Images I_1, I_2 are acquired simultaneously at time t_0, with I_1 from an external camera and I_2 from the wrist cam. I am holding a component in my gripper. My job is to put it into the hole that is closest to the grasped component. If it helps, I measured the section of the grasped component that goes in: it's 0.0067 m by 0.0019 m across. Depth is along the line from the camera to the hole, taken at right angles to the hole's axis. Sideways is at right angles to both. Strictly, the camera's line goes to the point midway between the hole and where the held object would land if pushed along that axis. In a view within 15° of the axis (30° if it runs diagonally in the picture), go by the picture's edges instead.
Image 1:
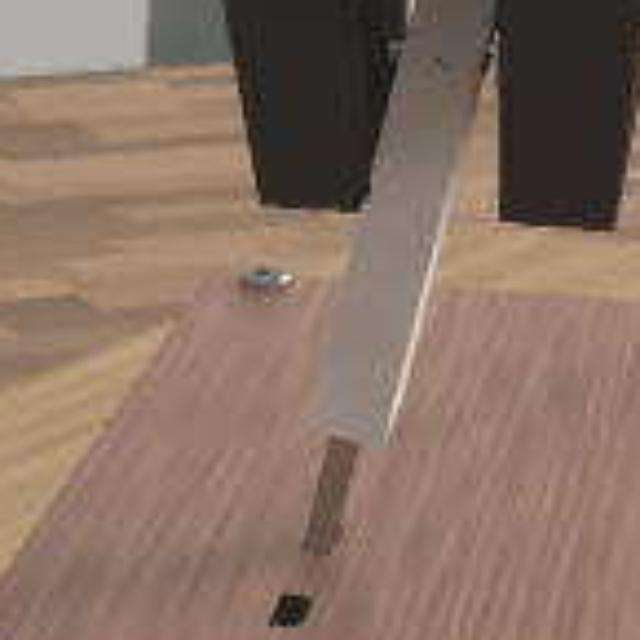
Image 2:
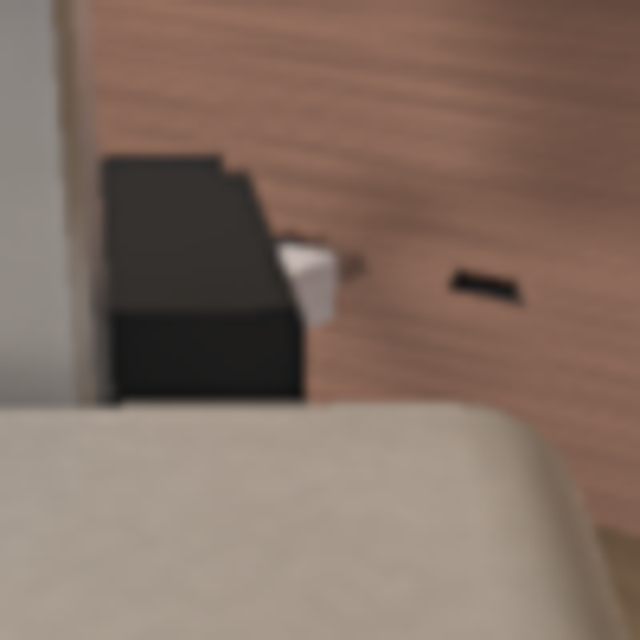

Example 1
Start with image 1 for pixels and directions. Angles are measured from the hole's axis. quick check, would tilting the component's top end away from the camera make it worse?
no
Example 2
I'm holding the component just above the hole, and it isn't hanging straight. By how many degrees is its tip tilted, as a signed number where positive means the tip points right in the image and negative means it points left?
-10°
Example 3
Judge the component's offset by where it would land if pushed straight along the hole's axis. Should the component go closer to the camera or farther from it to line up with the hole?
Farther
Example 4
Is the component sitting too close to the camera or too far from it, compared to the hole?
Too close
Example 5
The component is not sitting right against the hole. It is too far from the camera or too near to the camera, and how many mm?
Too near to the camera, by 3.1 mm.
